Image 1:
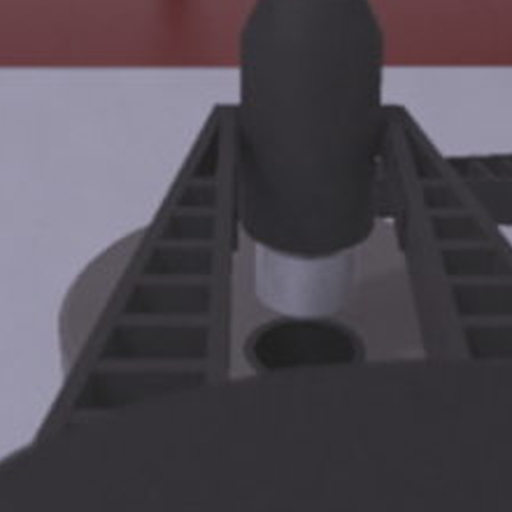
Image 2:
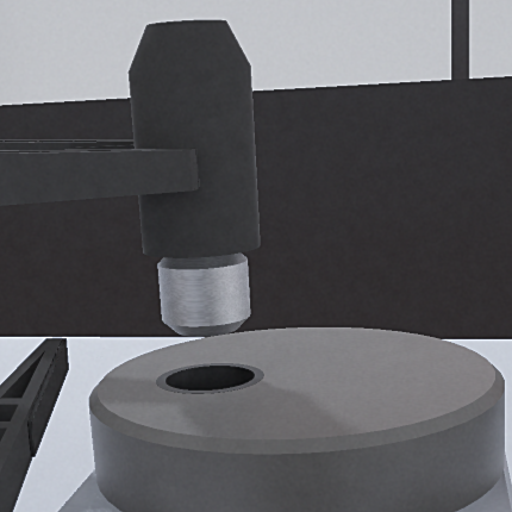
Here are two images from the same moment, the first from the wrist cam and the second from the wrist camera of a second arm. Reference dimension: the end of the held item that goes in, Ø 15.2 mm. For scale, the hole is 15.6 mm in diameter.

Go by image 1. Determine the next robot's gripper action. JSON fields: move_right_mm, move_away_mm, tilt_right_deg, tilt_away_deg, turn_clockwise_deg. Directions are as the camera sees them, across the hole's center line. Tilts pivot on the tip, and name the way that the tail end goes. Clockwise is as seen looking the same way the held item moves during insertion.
{"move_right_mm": 0.1, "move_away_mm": 0.0, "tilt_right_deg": 0, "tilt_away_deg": 0, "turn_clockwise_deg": 0}
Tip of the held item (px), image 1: [305, 301]
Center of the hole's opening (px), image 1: [304, 349]
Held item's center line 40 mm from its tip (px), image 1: [311, 54]
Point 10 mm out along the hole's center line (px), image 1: [305, 294]
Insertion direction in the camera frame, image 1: [-0.01, 0.91, 0.41]
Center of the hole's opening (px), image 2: [210, 377]
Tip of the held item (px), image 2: [207, 329]
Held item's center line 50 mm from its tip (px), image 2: [186, 23]
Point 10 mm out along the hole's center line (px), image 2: [206, 321]
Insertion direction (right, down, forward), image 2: [0.05, 0.97, 0.25]
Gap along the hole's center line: 8.7 mm
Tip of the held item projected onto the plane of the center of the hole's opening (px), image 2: [210, 377]
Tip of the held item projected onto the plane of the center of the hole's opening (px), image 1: [304, 349]
